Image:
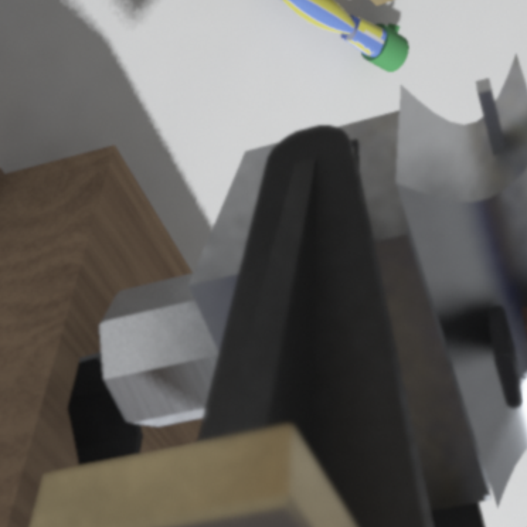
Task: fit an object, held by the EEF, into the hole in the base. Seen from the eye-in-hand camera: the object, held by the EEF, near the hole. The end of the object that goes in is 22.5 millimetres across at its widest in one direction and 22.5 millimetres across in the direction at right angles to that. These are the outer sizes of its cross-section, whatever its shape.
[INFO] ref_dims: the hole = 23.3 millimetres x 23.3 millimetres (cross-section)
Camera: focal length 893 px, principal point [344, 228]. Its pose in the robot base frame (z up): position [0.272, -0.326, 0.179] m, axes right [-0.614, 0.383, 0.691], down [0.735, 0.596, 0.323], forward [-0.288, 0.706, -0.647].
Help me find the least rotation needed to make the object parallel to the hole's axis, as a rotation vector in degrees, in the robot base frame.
[-1, 0, -1]
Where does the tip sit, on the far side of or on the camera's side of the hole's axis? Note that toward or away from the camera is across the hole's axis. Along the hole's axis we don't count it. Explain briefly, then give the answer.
Tip at [133, 360], hole at [108, 422]
Gap along the axis ≈ 8.6 mm
Pushed straight in, it lands at [88, 369]
Its miss has a component of 10.8 px towards the camera
Scale that way ≈ 2.81 px/mm
Offset = 10.8 / 2.81 = 3.8 mm
Final answer: camera's side
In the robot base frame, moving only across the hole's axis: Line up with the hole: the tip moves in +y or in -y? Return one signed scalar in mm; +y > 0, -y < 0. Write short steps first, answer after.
Move down in the image ≈ 9.7 mm, along [0.63, 0.56, 0.53]
Move away from the camera ≈ 3.8 mm, along [-0.35, 0.82, -0.46]
y: 9.7 × 0.56 + 3.8 × 0.82 = 8.5 mm
Final answer: 8.5
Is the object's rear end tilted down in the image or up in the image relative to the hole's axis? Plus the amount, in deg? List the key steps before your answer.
Tip at [133, 360]
50 mm back along its center line: [415, 297]
If it were straight, that would be at [416, 300]
The difference has a component of 2.4 px up in the image
At about 6.24 px/mm, that's 2.4 / 6.24 = 0.4 mm
Its rear end leans asin(0.4 / 50) = 0° that way
Final answer: 0 deg
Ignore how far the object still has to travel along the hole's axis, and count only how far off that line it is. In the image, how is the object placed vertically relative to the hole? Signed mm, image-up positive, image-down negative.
+9.7 mm
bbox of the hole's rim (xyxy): [71, 355, 140, 493]
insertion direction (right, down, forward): [-0.96, 0.22, 0.19]
